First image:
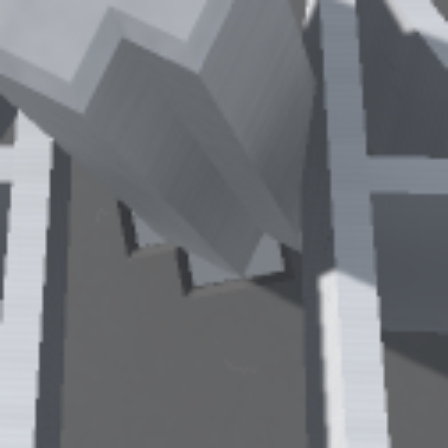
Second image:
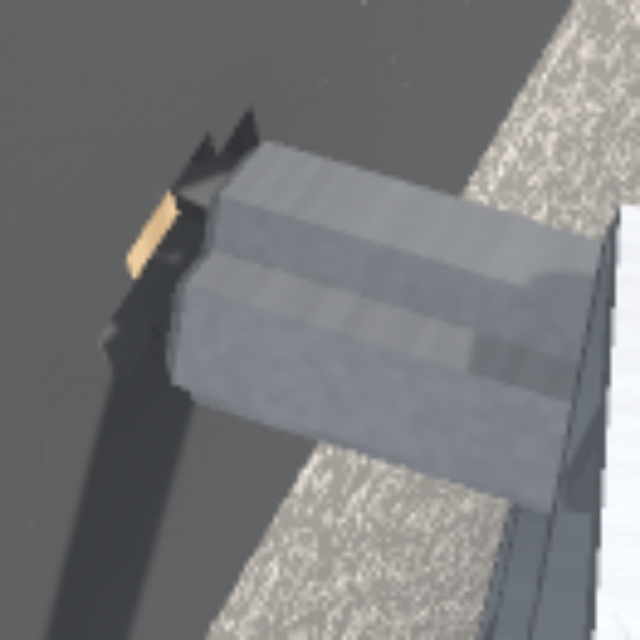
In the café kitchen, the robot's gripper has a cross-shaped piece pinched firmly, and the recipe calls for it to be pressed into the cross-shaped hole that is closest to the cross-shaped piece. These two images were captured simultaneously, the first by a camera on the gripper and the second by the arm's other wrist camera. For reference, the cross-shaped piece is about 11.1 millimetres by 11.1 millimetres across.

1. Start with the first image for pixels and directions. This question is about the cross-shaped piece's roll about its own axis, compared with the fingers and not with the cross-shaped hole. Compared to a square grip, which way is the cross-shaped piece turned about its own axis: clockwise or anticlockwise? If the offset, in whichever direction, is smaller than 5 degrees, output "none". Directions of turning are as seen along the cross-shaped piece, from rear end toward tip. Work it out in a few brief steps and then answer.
Across its tip, its midline runs from x=207, y=248 to x=277, y=101
Square in the fingers, that would run from x=243, y=257 to x=242, y=93
So it's rolled about 26° clockwise
Answer: Clockwise

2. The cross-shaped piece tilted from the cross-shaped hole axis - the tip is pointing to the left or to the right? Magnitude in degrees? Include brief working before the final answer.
Tip at x=243, y=173
30 mm back along its center line: x=174, y=68
If it were straight, that would be at x=222, y=171
The difference has a component of 46.0 px to the left
At about 22.25 px/mm, that's 46.0 / 22.25 = 2.1 mm
Its rear end leans asin(2.1 / 30) = 4° that way, so its tip points to the right
Answer: Right, 4 degrees

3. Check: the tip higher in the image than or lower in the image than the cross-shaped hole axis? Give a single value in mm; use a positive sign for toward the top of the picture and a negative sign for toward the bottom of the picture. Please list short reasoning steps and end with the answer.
Tip at x=243, y=173, cross-shaped hole at x=217, y=183
Gap along the axis ≈ 1.2 mm
Pushed straight in, it lands at x=243, y=173
Its miss has a component of 9.8 px toward the top of the picture
Scale that way ≈ 16.88 px/mm
Offset = 9.8 / 16.88 = 0.6 mm
Answer: 0.6

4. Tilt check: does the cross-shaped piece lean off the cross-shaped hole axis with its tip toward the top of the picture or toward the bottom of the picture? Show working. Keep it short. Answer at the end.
Tip at x=243, y=173
30 mm back along its center line: x=174, y=68
If it were straight, that would be at x=222, y=171
The difference has a component of 103.3 px toward the top of the picture
At about 22.62 px/mm, that's 103.3 / 22.62 = 4.6 mm
Its rear end leans asin(4.6 / 30) = 9° that way, so its tip points toward the bottom of the picture
Answer: Down
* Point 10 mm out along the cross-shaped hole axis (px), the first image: x=209, y=184
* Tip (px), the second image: x=215, y=266
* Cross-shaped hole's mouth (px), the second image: x=185, y=247
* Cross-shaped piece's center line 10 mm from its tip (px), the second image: x=421, y=329
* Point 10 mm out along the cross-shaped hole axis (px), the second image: x=379, y=347
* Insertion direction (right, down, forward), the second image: [-0.89, -0.42, 0.18]
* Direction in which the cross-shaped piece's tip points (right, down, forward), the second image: [-0.95, -0.27, 0.14]
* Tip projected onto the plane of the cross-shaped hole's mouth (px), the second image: x=193, y=254
